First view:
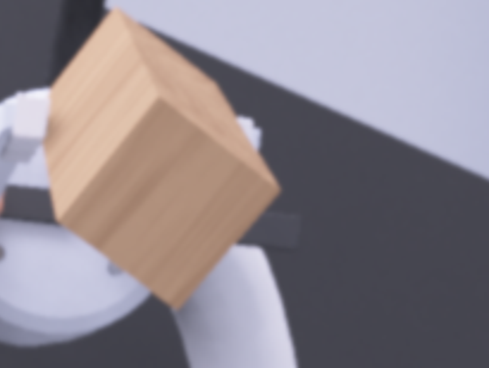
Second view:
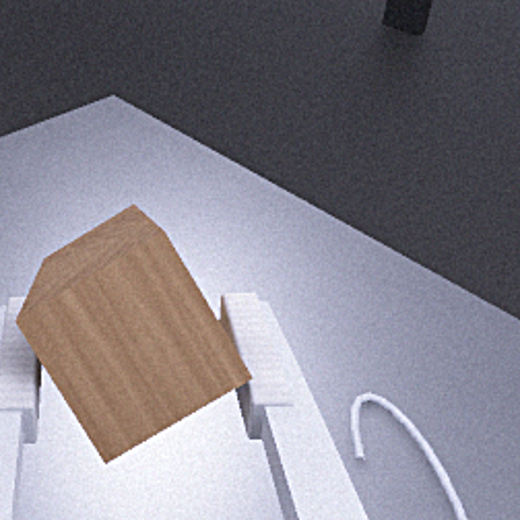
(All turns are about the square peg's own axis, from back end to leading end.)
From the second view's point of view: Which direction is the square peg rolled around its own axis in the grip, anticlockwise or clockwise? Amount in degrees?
anticlockwise, 30°
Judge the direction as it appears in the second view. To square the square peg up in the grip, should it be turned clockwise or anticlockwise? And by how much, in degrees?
clockwise, 30°
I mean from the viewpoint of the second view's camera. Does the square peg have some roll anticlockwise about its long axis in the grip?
yes
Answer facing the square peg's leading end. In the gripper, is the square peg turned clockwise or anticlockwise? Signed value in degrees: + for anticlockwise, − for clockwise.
-30
